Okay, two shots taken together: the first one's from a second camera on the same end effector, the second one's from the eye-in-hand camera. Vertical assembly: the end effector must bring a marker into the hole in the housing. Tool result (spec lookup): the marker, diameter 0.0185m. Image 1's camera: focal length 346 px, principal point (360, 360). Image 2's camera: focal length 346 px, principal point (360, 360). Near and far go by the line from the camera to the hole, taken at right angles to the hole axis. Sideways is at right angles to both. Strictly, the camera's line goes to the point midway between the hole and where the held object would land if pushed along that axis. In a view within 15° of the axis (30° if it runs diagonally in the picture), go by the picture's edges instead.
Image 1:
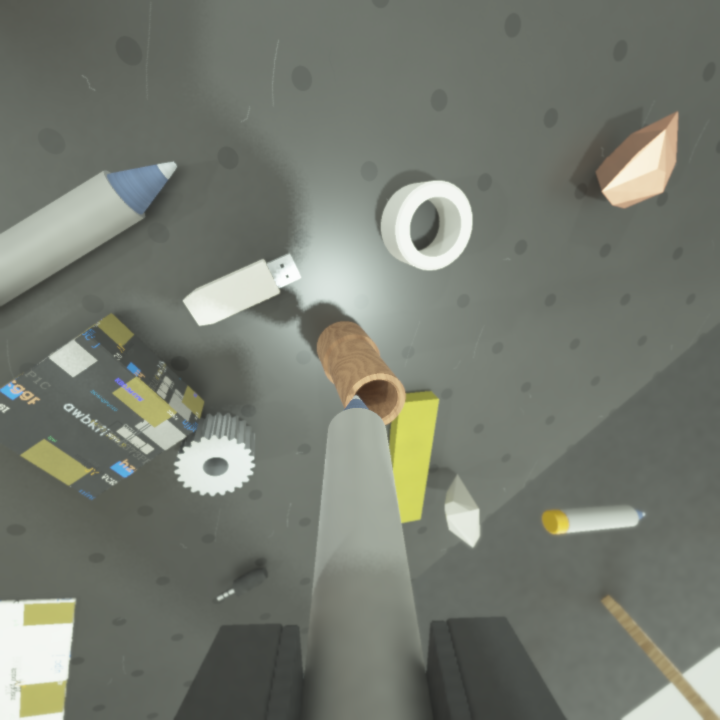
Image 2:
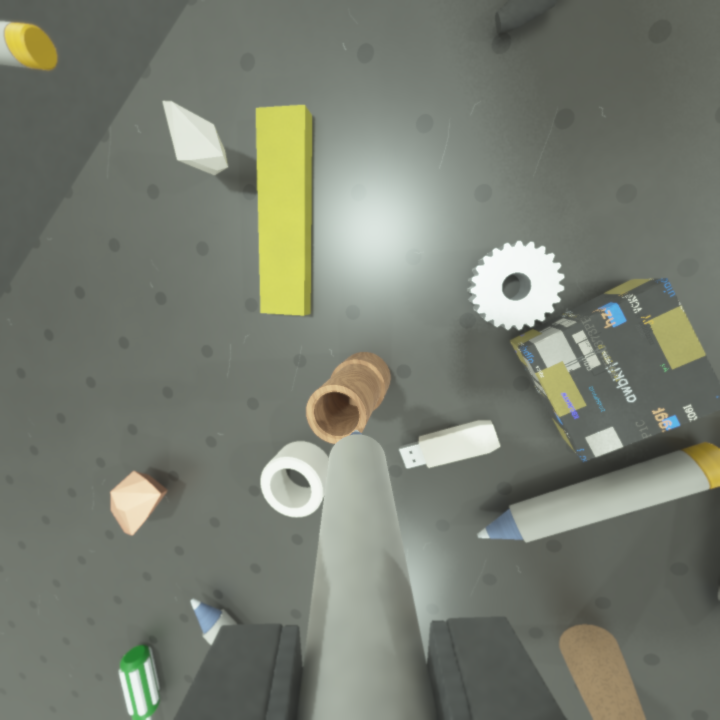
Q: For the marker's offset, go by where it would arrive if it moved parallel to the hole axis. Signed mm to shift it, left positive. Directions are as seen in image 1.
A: -6.0 mm

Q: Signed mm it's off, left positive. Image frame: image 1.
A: 6.0 mm

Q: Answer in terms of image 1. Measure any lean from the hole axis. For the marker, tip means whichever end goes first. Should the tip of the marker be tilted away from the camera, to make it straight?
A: No

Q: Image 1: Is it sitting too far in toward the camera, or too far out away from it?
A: Too far in toward the camera

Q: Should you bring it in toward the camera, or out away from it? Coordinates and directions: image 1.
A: Out away from it

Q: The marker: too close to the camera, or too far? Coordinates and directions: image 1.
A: Too close

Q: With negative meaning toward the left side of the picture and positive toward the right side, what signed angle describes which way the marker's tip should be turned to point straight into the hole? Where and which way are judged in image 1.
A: -12°

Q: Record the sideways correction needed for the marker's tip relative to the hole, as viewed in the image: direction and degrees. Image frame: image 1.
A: Left, 12°
